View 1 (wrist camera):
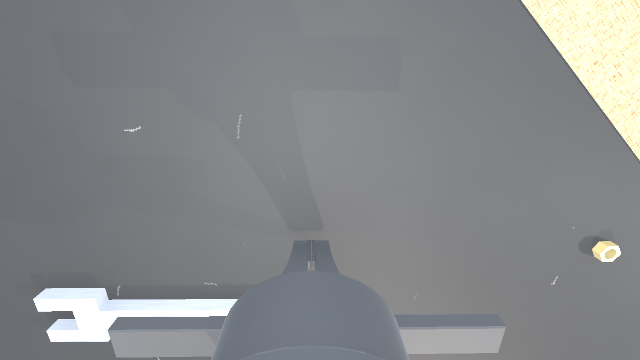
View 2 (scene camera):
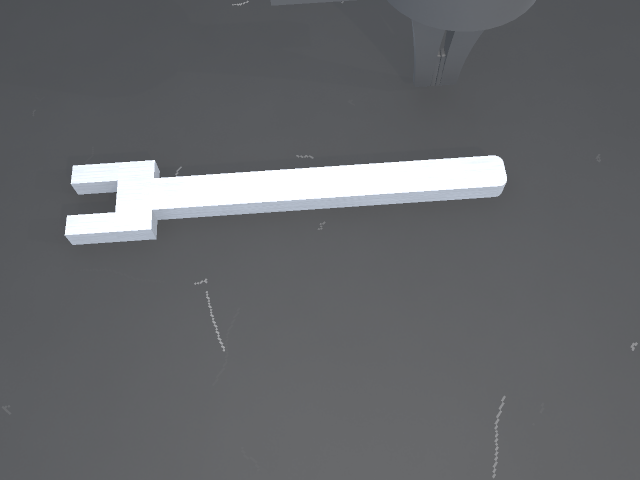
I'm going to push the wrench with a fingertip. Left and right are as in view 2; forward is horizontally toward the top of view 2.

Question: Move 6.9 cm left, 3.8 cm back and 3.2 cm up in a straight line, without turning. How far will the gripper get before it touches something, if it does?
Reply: All the way
